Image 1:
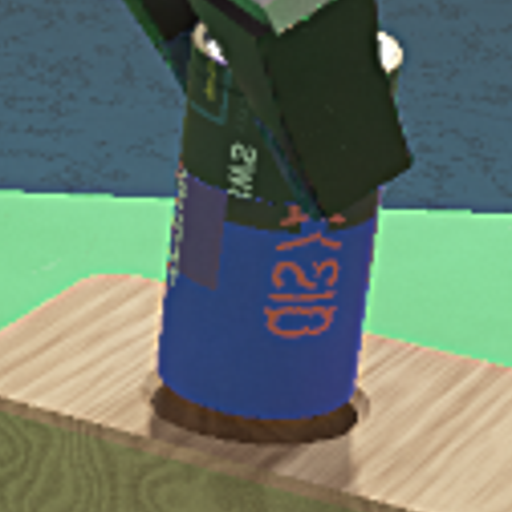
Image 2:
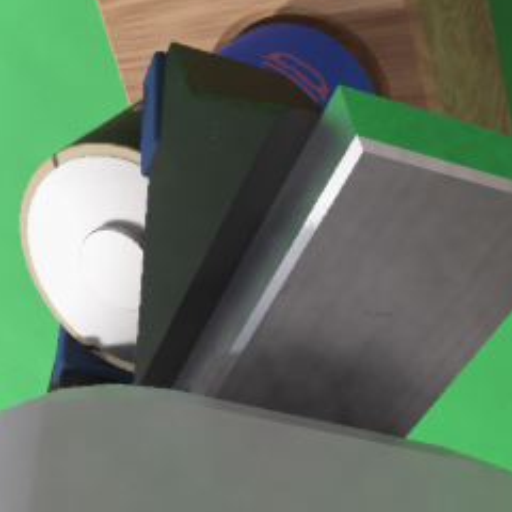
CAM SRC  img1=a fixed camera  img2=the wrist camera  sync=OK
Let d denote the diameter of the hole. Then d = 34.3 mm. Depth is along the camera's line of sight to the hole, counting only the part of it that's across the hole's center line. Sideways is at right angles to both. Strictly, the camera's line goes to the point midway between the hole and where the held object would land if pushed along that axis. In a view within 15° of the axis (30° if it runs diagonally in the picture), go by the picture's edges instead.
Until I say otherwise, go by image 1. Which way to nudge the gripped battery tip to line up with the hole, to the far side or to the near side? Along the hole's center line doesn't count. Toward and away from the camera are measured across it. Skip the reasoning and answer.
Far side

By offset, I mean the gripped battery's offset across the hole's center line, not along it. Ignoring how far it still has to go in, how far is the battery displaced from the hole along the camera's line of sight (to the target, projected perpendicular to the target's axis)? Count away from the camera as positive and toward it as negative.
-1.4 mm

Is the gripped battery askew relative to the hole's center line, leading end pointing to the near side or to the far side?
Far side

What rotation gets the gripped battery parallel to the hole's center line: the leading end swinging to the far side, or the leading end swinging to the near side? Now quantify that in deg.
2° to the near side

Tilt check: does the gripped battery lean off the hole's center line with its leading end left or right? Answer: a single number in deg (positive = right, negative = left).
-2

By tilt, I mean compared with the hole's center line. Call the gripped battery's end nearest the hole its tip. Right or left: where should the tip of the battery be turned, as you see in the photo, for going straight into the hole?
right
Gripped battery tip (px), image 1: (254, 376)
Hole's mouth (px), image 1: (254, 397)
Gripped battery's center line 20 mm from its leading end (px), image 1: (268, 270)
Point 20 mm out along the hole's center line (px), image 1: (263, 290)
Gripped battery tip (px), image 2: (291, 107)
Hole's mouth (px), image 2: (293, 101)
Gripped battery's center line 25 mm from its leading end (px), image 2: (237, 157)
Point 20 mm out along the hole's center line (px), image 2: (253, 143)
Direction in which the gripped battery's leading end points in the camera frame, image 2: [0.47, -0.30, 0.83]
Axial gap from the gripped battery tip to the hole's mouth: 4.6 mm
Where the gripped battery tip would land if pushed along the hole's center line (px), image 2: (299, 98)
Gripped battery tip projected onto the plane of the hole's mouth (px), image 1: (252, 401)
